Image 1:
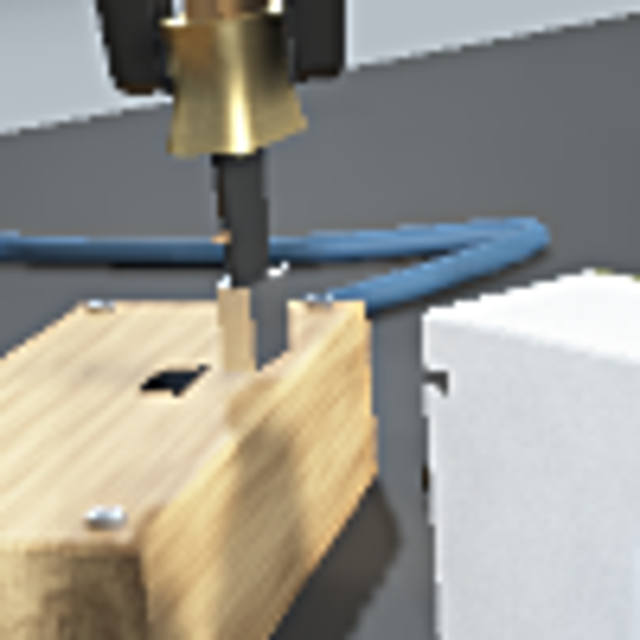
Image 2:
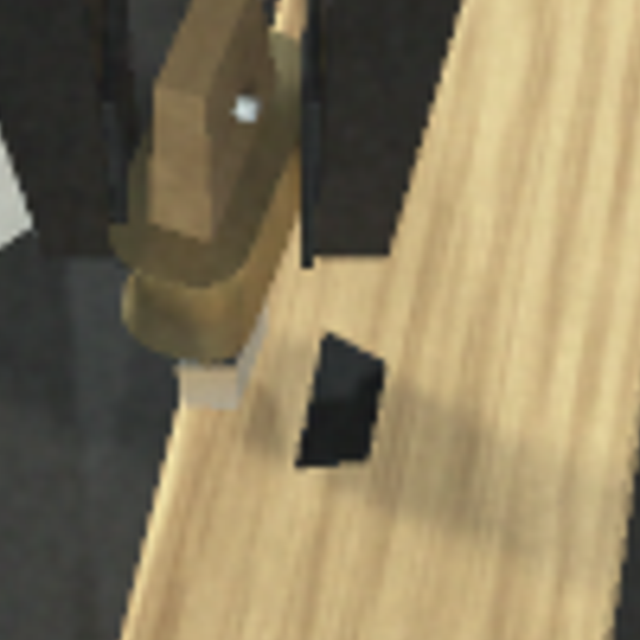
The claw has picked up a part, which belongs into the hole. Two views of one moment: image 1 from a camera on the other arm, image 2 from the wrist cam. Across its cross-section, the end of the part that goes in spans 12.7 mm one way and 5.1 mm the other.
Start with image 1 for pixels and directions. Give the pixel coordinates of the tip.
(255,361)
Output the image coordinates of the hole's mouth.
(172,380)
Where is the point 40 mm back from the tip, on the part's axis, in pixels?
(230,41)
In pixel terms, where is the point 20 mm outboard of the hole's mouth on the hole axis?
(158,226)
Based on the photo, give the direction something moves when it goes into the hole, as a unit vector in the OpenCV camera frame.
[0.07, 0.96, 0.25]
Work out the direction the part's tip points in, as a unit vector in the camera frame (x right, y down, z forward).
[0.07, 0.96, 0.25]
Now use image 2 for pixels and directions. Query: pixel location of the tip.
(229,360)
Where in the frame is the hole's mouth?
(343,405)
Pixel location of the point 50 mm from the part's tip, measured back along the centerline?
(211,107)
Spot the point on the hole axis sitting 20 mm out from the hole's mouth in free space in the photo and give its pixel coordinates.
(348,322)
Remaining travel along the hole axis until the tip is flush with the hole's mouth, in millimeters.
2.7 mm
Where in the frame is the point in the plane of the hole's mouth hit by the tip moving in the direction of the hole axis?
(230,371)
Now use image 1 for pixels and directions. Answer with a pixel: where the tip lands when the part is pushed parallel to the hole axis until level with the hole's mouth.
(257,382)
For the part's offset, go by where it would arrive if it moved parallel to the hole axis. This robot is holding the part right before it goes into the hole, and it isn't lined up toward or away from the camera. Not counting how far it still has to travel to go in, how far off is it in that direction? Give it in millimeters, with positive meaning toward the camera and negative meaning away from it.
+4.6 mm
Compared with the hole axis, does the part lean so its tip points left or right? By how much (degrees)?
0°
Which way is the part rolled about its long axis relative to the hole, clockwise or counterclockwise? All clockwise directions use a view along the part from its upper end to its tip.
Clockwise
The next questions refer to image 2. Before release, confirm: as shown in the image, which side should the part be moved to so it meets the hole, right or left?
Right
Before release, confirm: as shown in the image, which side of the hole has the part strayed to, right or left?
Left
